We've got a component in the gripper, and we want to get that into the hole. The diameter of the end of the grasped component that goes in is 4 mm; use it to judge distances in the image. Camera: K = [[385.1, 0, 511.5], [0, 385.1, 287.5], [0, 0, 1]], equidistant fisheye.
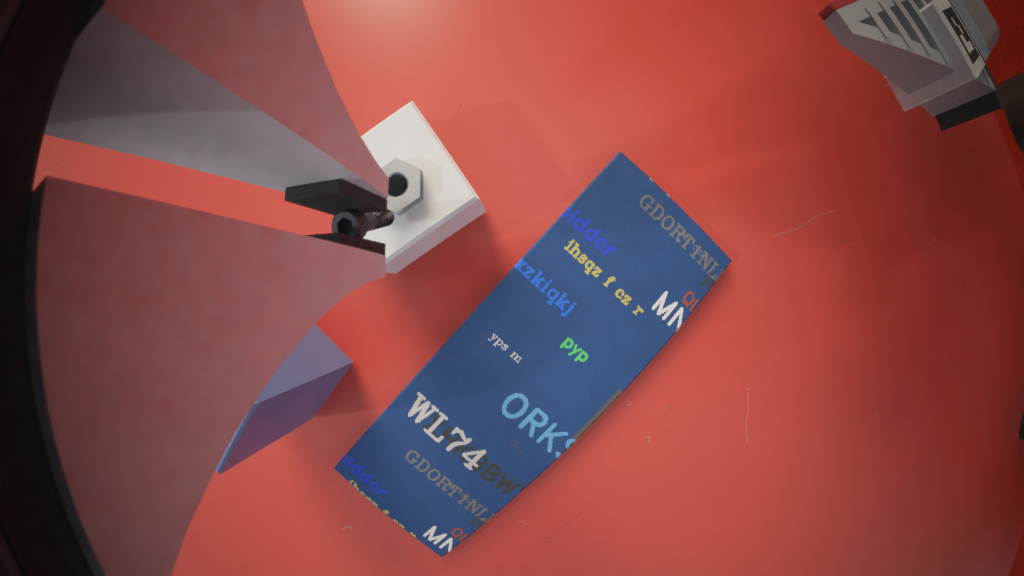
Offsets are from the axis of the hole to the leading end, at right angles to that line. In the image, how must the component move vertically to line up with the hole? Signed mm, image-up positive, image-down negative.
+7.7 mm
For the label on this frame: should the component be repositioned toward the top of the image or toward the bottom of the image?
Top
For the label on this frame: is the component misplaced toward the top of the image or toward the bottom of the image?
Bottom
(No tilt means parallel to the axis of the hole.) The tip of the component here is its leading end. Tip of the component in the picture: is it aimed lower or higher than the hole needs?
higher
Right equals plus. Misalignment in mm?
-1.6 mm
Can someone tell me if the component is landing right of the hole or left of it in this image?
It's landing left of it.
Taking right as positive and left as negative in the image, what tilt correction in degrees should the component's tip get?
-1.7°
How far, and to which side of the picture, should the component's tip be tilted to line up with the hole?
1.7° to the left
